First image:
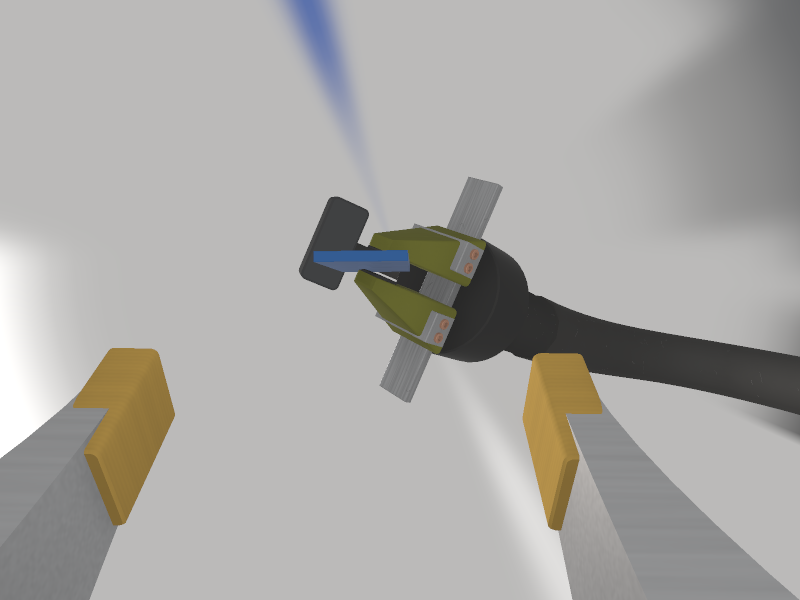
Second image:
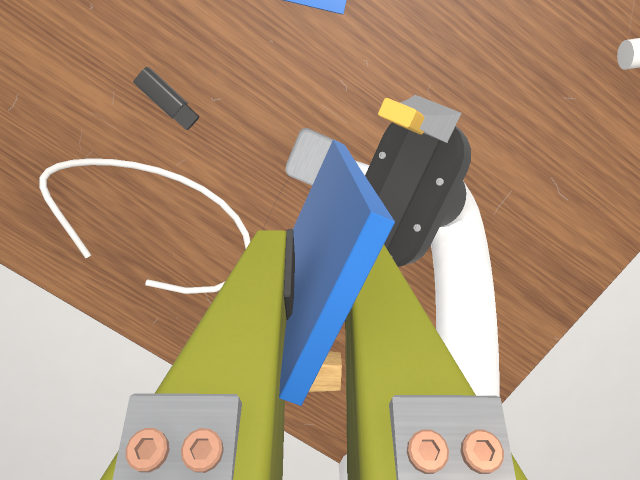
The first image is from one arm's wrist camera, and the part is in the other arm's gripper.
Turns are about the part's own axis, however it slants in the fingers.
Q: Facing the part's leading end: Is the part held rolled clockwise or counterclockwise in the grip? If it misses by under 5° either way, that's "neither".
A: Counterclockwise

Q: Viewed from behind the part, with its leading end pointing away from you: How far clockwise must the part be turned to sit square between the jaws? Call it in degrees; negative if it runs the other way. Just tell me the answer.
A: -24

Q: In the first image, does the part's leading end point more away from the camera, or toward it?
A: Toward
